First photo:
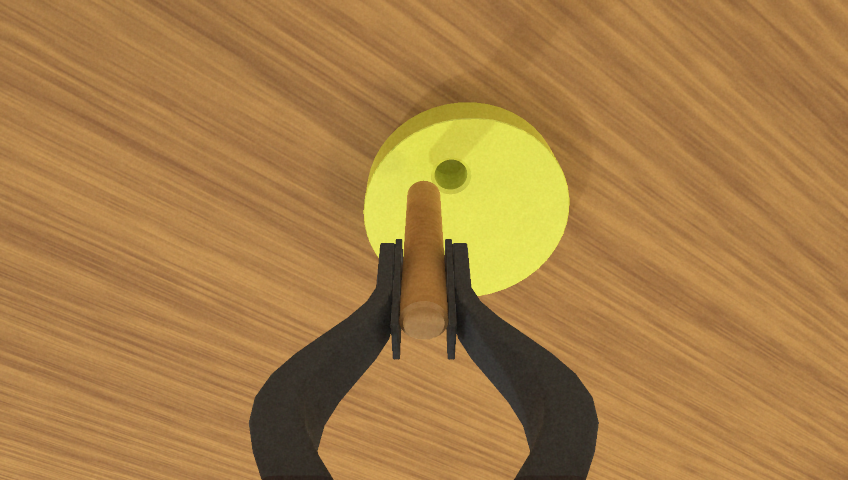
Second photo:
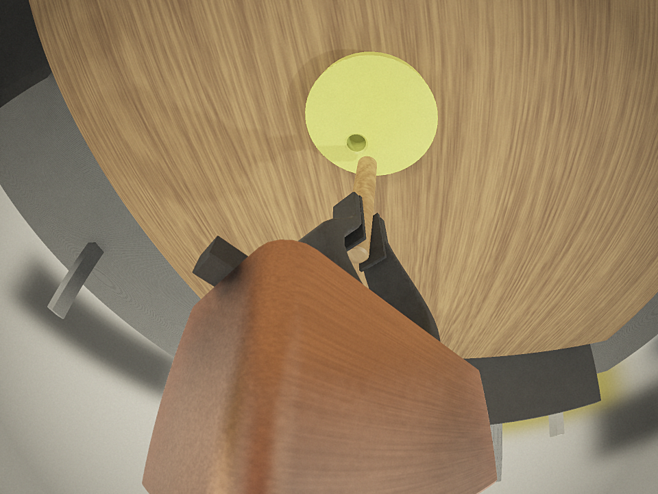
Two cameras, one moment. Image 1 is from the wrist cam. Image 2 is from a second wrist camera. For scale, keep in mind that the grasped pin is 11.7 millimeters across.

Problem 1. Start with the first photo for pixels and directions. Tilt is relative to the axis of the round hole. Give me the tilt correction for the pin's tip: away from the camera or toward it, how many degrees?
Toward the camera, 2.4°
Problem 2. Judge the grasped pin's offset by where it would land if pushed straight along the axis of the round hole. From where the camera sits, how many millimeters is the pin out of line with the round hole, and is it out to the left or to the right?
10.5 mm, to the left
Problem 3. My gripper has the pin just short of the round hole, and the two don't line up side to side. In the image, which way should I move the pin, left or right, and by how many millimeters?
Right, 10.5 mm
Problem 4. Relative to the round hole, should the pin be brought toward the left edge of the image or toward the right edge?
It should be brought toward the right edge.
